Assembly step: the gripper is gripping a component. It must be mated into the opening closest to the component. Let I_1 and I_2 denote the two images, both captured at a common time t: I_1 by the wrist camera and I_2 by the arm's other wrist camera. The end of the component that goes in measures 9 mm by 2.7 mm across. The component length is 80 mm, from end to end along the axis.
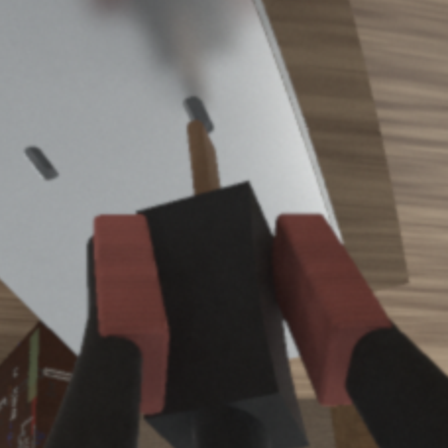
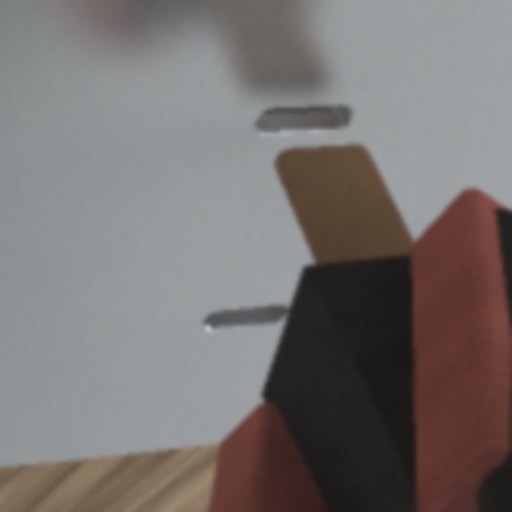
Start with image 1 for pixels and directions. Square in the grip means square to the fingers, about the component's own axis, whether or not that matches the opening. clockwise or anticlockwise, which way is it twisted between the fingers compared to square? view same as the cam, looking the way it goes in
anticlockwise
